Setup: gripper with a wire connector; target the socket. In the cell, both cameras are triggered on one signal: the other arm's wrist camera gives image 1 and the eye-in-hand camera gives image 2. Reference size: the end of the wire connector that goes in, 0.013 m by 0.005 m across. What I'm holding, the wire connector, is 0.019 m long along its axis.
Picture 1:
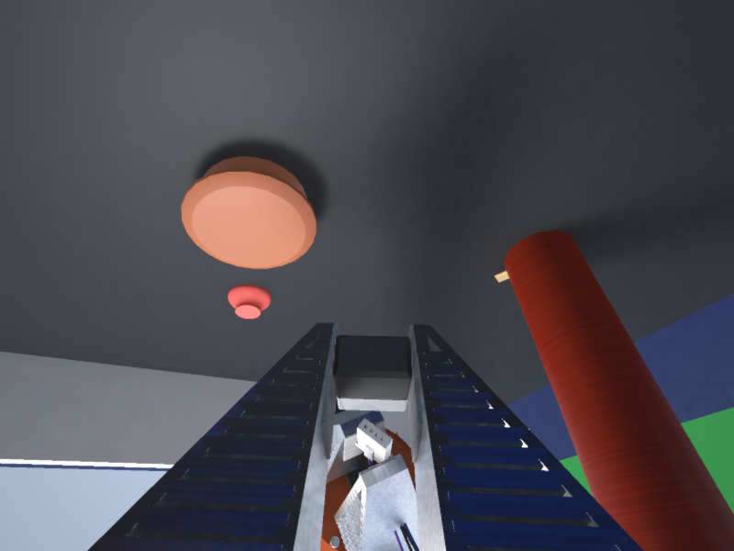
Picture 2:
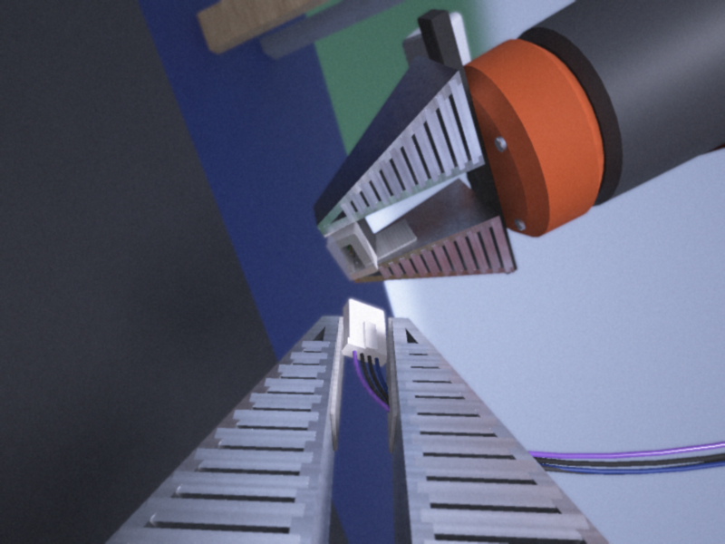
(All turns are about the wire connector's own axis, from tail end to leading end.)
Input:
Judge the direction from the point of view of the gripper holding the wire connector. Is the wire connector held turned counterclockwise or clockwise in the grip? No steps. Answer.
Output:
Clockwise
